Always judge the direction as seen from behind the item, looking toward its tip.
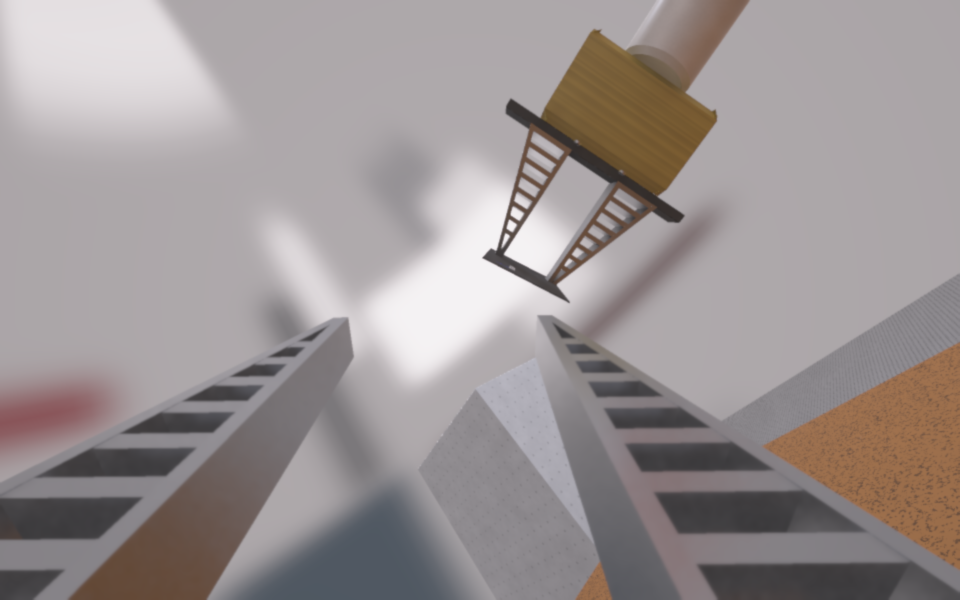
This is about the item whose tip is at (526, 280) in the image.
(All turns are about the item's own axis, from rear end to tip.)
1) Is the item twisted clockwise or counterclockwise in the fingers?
Clockwise

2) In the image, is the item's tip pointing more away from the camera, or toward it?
Toward
